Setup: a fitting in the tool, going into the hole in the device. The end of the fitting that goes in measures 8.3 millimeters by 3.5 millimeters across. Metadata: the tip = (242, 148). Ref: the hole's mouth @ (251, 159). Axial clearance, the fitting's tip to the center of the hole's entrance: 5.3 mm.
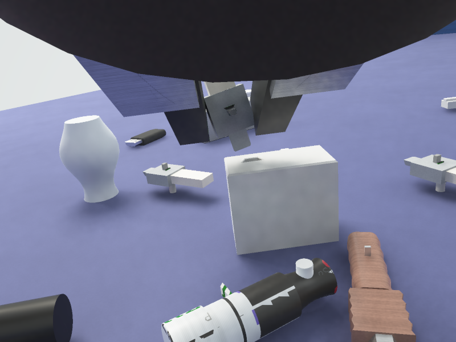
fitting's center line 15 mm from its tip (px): (231, 116)
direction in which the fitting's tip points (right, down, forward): [0.33, 0.91, 0.27]
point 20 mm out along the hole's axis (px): (247, 115)
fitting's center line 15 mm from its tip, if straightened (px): (238, 115)
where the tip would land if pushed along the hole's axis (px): (243, 159)

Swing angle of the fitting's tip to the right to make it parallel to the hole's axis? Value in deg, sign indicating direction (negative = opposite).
-12.9

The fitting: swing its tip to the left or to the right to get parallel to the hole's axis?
left

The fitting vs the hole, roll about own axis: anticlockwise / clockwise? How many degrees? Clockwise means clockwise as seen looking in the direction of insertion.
8.9 degrees anticlockwise
